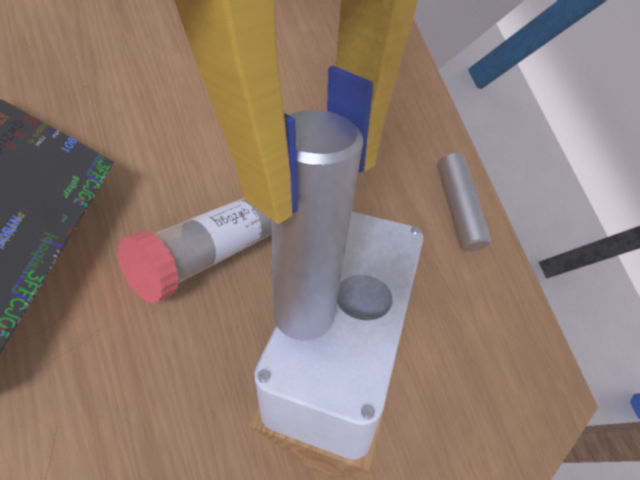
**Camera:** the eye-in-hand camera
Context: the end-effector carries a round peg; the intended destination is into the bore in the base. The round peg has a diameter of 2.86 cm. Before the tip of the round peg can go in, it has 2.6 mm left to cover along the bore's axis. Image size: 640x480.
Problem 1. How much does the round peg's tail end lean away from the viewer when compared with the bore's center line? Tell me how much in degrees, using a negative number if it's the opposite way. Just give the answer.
-1.1

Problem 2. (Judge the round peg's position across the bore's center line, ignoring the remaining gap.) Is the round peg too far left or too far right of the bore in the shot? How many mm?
Left, 28.1 mm

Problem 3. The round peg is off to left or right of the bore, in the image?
Left

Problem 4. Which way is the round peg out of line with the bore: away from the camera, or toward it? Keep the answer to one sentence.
It is out of line toward the camera.

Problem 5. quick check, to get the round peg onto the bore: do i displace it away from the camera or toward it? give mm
away from the camera, 17.6 mm

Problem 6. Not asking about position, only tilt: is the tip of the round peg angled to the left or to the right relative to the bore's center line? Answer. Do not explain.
left

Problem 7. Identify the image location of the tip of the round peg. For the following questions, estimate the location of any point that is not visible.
[303, 316]

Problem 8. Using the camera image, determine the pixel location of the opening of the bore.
[363, 296]

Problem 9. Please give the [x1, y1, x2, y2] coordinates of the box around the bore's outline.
[335, 274, 392, 320]

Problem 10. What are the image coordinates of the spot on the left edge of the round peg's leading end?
[278, 312]

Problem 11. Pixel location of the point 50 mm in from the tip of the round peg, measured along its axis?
[309, 243]

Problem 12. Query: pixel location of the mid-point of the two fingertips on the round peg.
[313, 180]

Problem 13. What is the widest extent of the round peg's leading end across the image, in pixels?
52 px

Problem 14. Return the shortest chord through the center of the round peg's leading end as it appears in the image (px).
43 px

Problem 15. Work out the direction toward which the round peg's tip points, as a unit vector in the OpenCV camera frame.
[-0.05, 0.69, 0.73]

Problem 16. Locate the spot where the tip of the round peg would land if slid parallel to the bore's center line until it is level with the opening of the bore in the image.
[303, 319]
